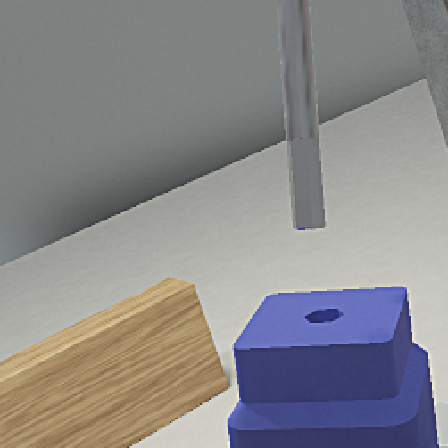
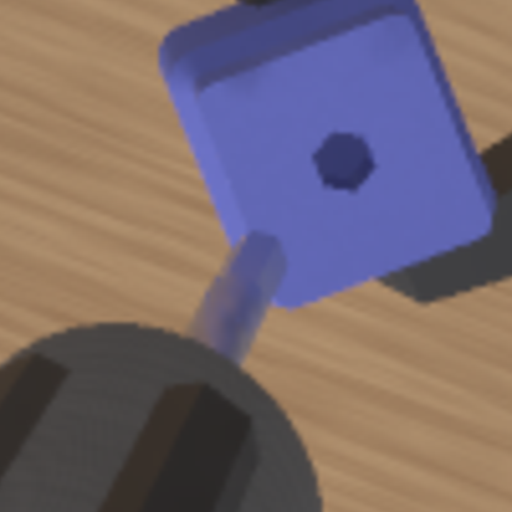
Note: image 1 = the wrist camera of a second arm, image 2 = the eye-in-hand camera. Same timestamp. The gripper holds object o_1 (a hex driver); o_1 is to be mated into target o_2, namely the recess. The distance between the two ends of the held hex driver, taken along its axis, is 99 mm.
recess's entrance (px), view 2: (344, 161)
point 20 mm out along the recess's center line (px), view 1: (300, 127)
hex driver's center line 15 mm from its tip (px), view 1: (299, 96)
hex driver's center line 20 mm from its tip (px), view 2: (208, 358)
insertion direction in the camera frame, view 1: [0.12, 0.99, 0.09]
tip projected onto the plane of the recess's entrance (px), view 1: (316, 291)
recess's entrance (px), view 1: (324, 315)

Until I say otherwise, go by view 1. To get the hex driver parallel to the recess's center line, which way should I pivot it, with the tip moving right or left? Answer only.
right

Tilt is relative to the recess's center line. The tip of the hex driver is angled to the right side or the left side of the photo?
It is angled to the left side.

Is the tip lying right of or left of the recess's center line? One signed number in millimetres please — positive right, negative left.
-0.4

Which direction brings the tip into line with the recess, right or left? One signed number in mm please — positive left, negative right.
-0.4

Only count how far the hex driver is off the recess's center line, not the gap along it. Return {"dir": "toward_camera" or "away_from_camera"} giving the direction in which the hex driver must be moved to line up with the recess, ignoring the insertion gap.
{"dir": "toward_camera"}

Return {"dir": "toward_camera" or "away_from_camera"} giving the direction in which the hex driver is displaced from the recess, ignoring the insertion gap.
{"dir": "away_from_camera"}
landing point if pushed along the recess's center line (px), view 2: (250, 234)
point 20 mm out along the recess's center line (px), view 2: (384, 218)
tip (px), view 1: (309, 229)
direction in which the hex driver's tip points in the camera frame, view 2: [0.29, -0.09, 0.95]
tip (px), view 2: (260, 256)

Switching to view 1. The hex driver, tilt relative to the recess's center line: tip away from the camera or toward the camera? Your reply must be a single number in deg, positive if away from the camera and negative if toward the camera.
-15

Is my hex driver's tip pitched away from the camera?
No.
